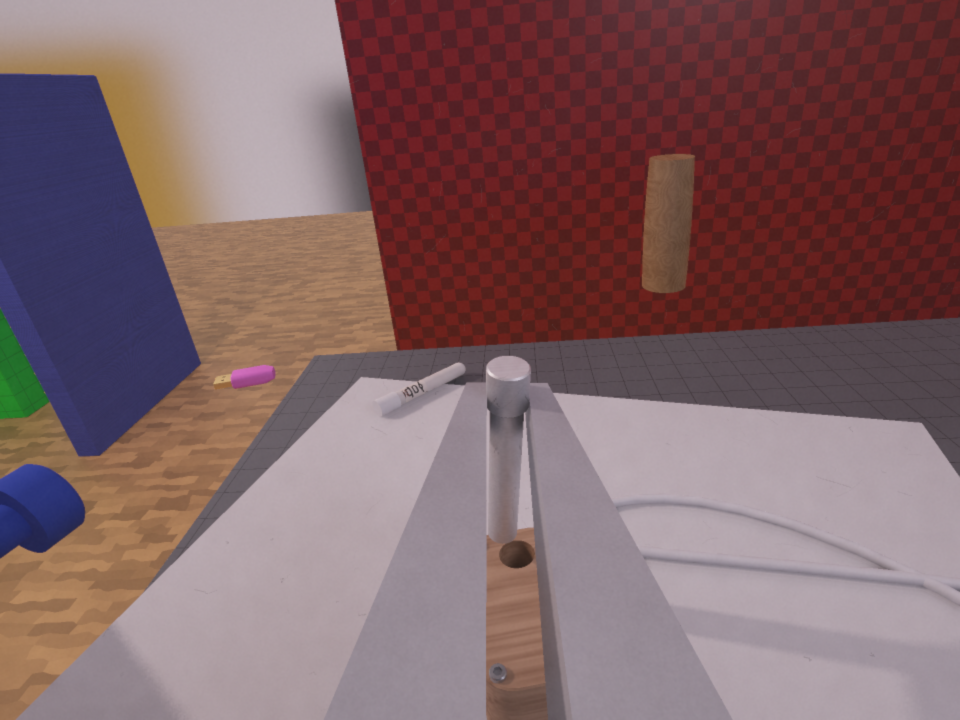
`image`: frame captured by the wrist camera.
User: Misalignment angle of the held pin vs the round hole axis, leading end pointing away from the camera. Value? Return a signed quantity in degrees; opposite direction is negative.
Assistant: +6
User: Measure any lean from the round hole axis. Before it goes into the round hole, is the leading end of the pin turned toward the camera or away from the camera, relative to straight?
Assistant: away
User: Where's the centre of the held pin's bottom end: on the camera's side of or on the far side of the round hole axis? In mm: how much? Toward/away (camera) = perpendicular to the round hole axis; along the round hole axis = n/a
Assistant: far side, 2.4 mm
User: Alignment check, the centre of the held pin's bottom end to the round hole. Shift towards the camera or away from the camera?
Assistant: towards
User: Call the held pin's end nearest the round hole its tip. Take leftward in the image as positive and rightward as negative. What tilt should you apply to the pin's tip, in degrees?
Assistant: -5°
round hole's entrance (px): [516, 553]
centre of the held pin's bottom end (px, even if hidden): [502, 533]
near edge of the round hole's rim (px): [518, 568]
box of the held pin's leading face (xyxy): [490, 524, 513, 543]
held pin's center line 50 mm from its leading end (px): [506, 426]
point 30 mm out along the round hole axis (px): [511, 489]
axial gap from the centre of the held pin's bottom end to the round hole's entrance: 8.1 mm
